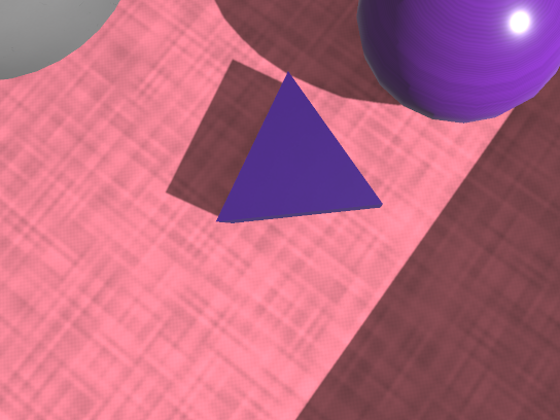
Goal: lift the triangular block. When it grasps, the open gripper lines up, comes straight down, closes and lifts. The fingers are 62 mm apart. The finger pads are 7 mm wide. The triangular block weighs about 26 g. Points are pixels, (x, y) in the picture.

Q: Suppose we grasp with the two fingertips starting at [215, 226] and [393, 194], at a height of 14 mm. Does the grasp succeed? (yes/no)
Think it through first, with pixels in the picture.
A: Way in: clear.
The fingers overlap it by 7 mm from their tips.
Width at the pads: 54 mm
Once gripped, the pads press on it head-on.
Weight: about 26 g
Center of mass: [299, 168], 16 mm horizontally from the middle of where it's gripped
The pads can hold that.
Answer: yes
